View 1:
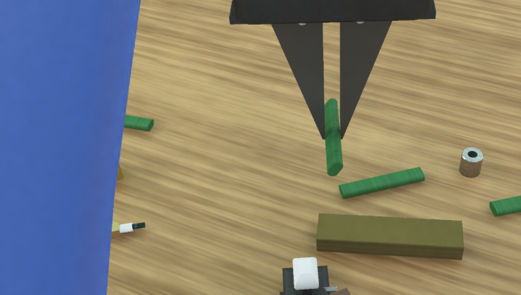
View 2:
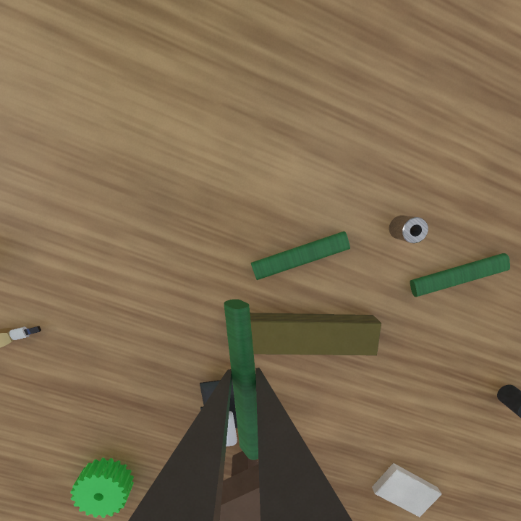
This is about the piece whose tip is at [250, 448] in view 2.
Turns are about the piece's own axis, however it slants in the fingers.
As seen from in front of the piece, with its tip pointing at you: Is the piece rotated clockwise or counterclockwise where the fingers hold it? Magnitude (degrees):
32° clockwise
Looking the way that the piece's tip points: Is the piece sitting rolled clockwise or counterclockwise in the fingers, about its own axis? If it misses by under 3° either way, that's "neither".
counterclockwise
